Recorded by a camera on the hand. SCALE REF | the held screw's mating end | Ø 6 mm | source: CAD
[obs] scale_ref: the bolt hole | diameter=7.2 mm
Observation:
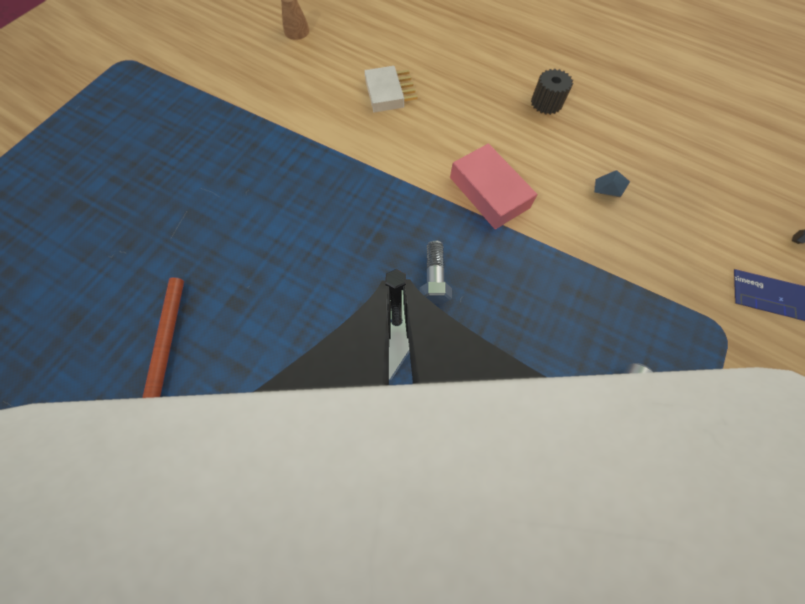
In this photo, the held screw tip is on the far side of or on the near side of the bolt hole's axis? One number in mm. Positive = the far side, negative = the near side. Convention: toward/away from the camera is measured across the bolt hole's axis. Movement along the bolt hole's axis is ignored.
-4.2

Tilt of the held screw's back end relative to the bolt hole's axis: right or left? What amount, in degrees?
right, 0.8 degrees

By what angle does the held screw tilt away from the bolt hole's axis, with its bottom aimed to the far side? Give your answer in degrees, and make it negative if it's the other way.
-8.9

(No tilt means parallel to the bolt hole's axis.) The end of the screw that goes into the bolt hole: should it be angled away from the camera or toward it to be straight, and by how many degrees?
Away from the camera, 8.9°

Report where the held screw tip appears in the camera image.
x=396, y=321

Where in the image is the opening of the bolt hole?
x=396, y=320

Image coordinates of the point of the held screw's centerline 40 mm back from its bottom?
x=395, y=282

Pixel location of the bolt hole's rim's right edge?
x=402, y=320

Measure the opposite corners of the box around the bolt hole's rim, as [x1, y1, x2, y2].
[390, 314, 402, 326]

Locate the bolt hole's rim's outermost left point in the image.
x=390, y=321

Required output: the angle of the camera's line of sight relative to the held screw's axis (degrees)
26.9 degrees

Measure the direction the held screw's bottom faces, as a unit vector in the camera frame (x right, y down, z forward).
[0.00, 0.50, 0.87]

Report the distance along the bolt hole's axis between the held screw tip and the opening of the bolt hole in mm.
10.9 mm

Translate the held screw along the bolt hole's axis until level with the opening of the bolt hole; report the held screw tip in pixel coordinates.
x=397, y=327
